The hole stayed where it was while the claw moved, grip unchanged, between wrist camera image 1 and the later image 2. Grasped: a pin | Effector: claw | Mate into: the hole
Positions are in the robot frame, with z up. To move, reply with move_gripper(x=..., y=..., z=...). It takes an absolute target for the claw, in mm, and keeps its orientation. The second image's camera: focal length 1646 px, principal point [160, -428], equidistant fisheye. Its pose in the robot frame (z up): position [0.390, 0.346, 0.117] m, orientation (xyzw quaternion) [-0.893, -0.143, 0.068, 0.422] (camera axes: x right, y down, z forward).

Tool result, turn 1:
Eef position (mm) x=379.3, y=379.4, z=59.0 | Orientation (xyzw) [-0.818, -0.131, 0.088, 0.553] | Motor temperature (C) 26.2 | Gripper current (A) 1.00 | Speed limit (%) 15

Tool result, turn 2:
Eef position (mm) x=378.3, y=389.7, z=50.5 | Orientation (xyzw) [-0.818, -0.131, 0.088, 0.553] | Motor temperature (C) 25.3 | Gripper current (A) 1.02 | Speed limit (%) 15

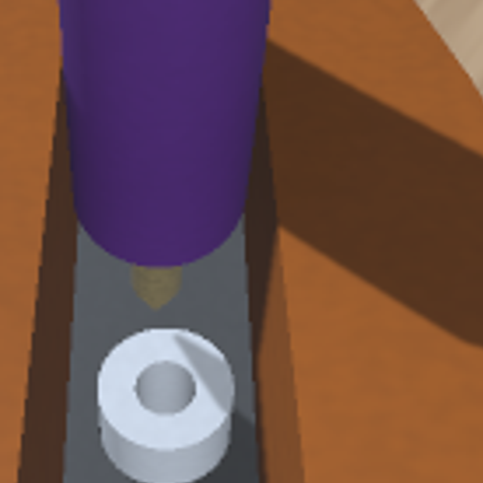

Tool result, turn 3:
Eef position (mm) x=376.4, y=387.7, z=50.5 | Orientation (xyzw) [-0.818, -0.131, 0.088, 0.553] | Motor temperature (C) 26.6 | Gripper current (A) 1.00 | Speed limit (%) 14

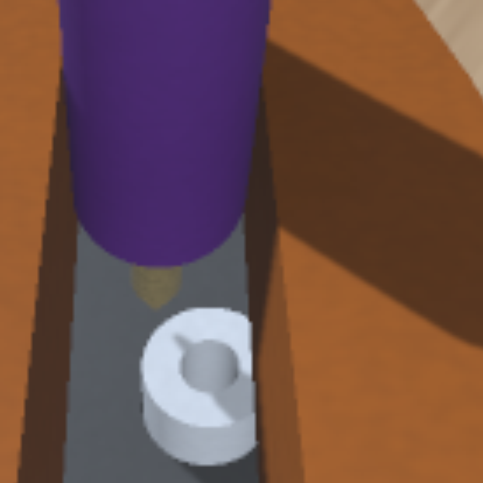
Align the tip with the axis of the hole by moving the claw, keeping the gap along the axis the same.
move_gripper(x=380.1, y=385.7, z=50.5)
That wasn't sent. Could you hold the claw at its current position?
move_gripper(x=376.4, y=387.7, z=50.5)
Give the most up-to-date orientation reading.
[-0.818, -0.131, 0.088, 0.553]
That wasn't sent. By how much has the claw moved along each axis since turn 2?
x=-1.9, y=-2.0, z=0.0
